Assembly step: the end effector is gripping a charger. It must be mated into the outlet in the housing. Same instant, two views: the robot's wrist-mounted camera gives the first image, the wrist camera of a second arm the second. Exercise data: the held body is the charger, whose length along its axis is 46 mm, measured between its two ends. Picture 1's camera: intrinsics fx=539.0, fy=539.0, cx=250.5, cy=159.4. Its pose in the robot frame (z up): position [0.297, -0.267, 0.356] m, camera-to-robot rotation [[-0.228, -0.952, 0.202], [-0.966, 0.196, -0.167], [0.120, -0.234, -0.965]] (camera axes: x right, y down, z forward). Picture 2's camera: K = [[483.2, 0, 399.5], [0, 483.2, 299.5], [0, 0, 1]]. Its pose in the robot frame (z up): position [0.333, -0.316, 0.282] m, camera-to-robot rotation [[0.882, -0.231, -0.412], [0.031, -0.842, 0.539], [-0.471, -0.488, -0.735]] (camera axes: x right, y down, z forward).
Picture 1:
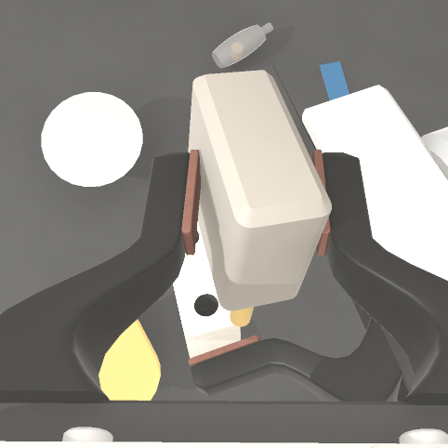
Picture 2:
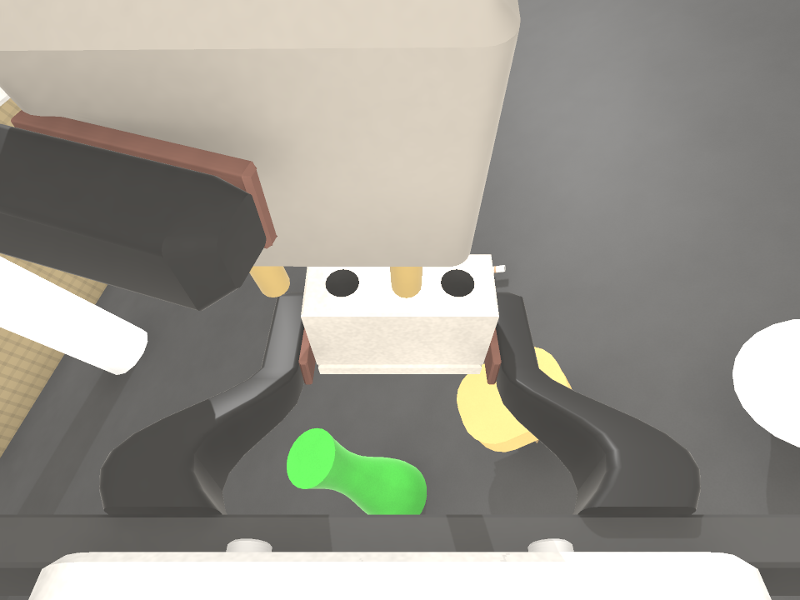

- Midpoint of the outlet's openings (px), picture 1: (196, 269)
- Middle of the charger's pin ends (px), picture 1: (228, 278)
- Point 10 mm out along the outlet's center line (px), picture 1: (193, 247)
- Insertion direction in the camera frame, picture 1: [0.00, 0.65, 0.76]
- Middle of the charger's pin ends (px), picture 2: (340, 285)
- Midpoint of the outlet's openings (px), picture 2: (400, 283)
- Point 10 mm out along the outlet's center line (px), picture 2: (400, 244)
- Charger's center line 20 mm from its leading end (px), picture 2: (316, 202)
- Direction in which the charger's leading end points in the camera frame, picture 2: [0.02, 0.42, 0.91]
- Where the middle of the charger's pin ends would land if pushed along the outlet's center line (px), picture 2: (345, 313)
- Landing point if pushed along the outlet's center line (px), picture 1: (229, 294)

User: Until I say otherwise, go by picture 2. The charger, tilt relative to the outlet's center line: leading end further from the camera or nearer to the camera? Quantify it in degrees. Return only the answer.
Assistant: 8° further

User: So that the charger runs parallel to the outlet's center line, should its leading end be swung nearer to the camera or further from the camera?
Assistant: Nearer

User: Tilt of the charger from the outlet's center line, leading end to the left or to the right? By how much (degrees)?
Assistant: 2° right

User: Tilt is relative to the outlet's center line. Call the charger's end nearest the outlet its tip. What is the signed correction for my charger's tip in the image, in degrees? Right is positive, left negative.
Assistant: -2°

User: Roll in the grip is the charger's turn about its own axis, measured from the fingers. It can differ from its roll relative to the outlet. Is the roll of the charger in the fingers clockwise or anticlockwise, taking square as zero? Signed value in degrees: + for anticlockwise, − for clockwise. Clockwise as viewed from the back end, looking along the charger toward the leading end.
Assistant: +16

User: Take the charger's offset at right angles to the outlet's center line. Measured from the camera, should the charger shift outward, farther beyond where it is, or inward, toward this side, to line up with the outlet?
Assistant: Outward

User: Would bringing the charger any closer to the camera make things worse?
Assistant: Yes

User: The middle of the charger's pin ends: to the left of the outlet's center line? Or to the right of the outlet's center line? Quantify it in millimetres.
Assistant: 9 mm left

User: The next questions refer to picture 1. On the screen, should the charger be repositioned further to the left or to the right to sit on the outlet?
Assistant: It should be repositioned further to the left.

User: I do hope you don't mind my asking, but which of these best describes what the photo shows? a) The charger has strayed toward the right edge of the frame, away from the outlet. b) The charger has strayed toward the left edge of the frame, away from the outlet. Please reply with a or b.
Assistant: a
